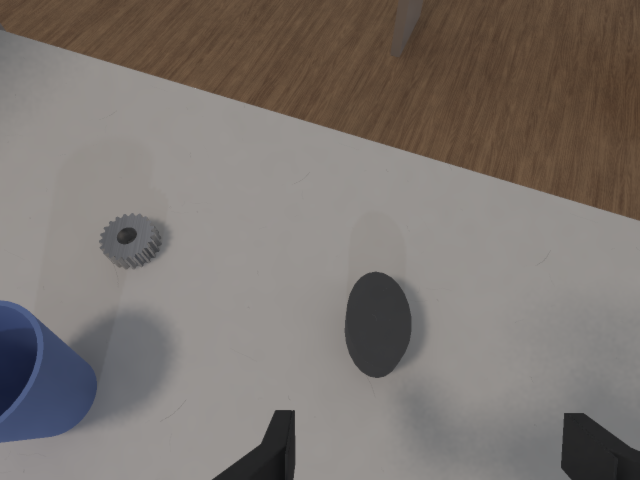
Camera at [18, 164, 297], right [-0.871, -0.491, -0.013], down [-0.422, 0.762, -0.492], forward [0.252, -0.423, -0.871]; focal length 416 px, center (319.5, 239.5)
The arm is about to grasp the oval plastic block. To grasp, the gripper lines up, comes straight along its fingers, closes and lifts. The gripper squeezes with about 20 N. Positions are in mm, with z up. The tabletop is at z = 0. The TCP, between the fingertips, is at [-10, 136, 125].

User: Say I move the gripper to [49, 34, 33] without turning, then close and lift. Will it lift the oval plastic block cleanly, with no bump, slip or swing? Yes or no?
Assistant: No
